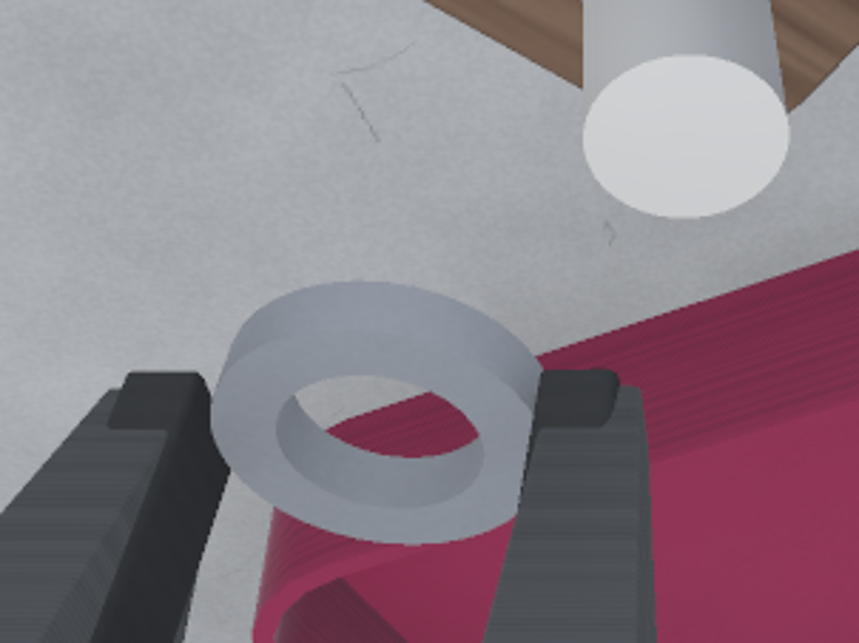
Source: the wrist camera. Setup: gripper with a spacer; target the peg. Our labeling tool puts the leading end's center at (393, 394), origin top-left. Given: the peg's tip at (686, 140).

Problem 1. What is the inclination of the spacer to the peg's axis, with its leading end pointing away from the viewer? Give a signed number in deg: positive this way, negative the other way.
-1
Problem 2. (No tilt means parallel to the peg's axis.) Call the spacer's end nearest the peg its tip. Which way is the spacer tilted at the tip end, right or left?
Right
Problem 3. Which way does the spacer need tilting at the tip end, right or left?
Left
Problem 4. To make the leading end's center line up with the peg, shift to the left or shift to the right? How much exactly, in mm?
21.2 mm right
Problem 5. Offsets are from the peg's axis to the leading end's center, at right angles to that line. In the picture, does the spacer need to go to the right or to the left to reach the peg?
It needs to go to the right.
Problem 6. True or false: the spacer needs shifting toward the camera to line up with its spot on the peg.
True
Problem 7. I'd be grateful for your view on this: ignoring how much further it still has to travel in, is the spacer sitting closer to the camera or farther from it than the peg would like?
farther
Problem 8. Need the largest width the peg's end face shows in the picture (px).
206
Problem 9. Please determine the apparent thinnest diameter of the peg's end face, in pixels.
162
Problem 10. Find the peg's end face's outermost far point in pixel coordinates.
(677, 217)
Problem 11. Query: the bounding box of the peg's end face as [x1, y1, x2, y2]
[583, 55, 789, 217]
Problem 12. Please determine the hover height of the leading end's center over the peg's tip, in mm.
2.7
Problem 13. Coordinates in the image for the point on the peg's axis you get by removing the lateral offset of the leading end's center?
(688, 164)
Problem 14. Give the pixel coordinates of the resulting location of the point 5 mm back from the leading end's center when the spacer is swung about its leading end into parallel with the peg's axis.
(388, 442)
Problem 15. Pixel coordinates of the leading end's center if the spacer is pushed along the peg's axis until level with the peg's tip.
(396, 369)
